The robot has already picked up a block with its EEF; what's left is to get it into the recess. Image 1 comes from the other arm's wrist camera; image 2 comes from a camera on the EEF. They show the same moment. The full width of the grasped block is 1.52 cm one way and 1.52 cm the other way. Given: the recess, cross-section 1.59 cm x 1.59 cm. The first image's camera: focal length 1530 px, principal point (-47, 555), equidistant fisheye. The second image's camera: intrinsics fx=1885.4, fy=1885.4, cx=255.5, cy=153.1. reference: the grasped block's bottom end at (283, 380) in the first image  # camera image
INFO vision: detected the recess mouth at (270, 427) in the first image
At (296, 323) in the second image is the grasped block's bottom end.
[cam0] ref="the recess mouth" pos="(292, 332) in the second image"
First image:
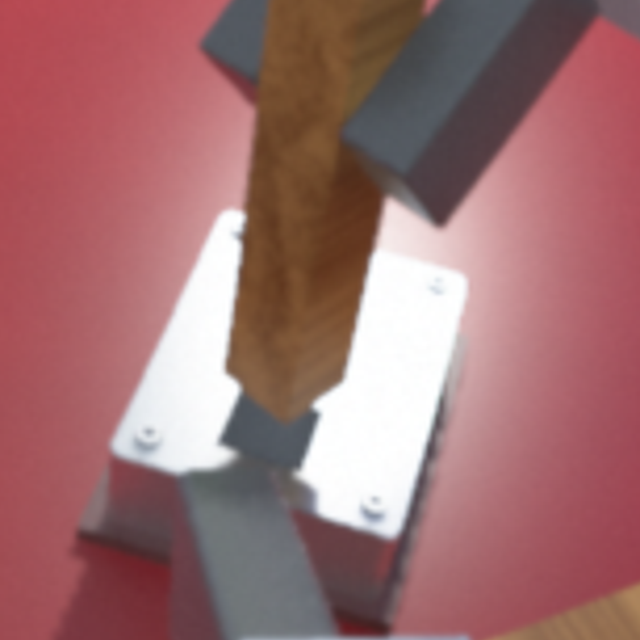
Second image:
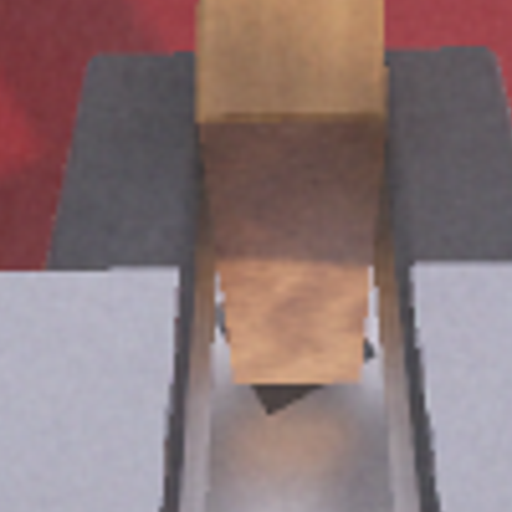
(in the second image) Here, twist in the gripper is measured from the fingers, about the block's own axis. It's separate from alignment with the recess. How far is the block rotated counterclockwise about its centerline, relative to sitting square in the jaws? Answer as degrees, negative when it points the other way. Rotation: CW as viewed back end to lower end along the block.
0
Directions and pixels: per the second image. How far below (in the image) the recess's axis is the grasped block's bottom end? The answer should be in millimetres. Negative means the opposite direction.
+1.6
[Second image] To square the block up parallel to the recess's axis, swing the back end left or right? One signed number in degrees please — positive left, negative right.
-1
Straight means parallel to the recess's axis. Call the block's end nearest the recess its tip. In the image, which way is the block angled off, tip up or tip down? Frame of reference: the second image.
Tip down
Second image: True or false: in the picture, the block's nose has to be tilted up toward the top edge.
True
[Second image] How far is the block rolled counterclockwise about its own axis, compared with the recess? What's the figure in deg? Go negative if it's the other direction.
-29
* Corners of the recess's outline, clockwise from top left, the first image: (238, 385), (325, 410), (303, 472), (213, 445)
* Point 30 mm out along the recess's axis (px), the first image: (295, 293)
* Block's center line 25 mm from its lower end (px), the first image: (303, 268)
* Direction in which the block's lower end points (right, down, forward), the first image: [0.03, 0.61, 0.79]
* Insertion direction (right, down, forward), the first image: [0.02, 0.64, 0.77]
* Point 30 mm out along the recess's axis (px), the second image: (296, 264)
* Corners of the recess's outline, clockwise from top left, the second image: (207, 308), (315, 250), (378, 355), (268, 416)
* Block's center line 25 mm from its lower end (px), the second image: (295, 258)
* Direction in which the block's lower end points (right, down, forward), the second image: [0.03, 0.37, 0.93]
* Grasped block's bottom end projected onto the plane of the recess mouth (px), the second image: (295, 344)
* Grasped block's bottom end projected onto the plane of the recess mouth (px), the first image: (275, 422)
